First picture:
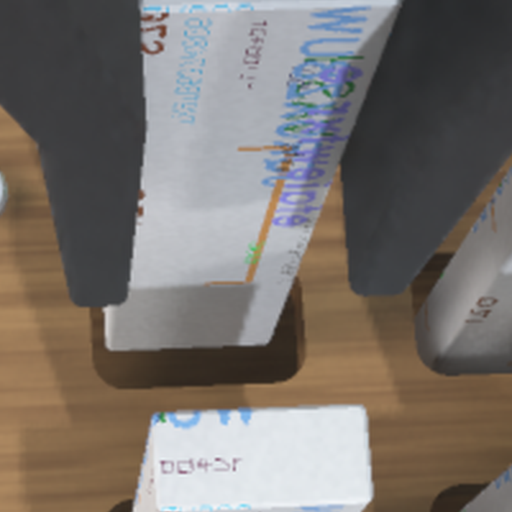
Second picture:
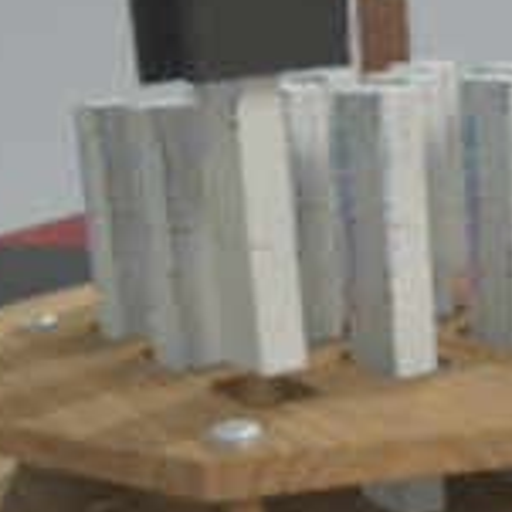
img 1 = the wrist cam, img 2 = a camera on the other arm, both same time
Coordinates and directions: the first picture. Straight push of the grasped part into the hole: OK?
Yes. It's lined up and straight, so guide it straight in.
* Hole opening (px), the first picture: (197, 323)
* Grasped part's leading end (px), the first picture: (186, 311)
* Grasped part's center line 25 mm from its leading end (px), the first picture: (208, 214)
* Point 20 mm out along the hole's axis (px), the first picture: (215, 253)
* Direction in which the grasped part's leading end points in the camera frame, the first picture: [-0.04, 0.17, 0.98]
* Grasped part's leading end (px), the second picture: (263, 362)
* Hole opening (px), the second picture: (262, 388)
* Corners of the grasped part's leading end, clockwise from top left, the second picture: (222, 358), (264, 349), (307, 367), (263, 377)
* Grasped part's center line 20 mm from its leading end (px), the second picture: (249, 230)
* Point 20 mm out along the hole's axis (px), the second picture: (248, 258)
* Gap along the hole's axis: 4 mm
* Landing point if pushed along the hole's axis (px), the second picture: (266, 390)
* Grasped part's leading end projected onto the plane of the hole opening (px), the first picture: (183, 324)
